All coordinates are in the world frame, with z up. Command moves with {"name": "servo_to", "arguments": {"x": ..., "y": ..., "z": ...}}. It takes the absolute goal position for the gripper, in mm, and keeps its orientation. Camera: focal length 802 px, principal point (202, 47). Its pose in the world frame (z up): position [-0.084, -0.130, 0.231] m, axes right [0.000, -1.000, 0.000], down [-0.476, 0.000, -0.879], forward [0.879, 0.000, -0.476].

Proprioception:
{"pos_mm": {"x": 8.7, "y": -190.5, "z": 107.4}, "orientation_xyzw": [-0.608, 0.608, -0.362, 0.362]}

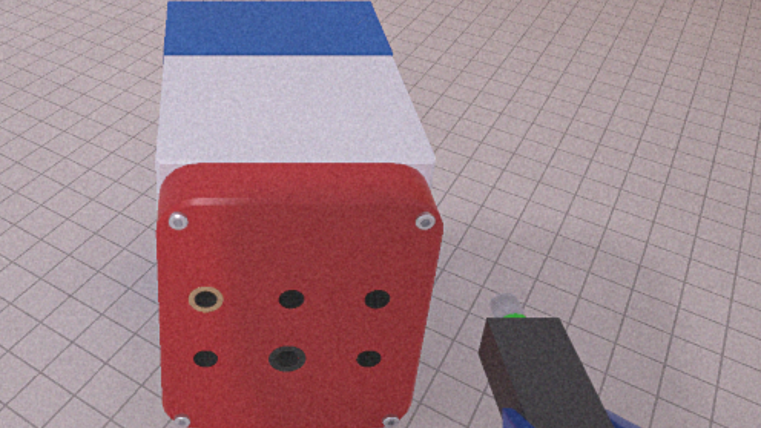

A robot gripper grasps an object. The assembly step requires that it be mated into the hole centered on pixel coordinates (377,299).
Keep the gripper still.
{"name": "servo_to", "arguments": {"x": 8.7, "y": -190.5, "z": 107.4}}

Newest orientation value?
[-0.608, 0.608, -0.362, 0.362]
